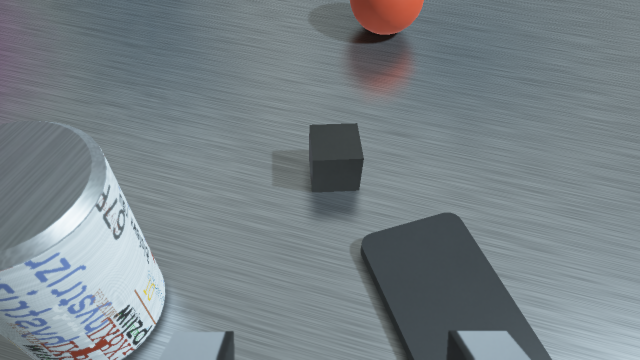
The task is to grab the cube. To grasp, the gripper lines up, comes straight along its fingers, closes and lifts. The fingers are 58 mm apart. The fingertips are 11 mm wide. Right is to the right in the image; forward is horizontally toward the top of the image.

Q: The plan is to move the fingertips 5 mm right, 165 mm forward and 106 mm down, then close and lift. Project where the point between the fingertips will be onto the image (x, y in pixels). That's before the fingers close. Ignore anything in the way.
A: (331, 160)

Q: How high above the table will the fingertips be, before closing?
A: 15 mm

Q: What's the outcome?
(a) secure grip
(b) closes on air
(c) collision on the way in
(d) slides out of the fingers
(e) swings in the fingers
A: a
